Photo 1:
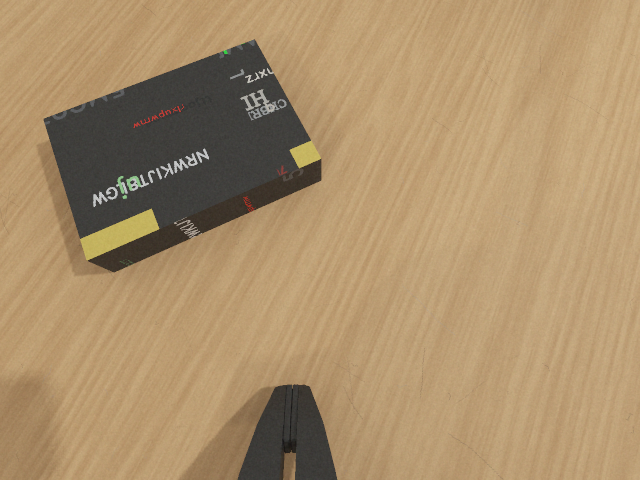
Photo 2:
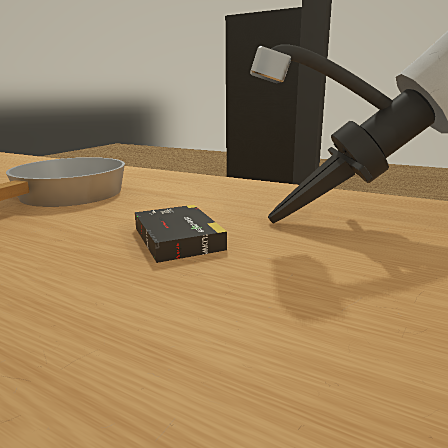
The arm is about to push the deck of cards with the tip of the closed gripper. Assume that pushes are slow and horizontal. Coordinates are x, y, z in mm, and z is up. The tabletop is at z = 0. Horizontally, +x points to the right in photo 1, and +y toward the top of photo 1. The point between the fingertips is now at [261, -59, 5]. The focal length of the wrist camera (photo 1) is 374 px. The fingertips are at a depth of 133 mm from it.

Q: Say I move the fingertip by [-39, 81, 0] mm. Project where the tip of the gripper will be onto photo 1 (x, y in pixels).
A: [205, 182]

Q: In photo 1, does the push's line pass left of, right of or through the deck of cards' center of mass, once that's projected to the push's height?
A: Through it

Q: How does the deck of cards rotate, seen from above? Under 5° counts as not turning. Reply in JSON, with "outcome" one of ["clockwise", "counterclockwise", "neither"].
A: {"outcome": "neither"}
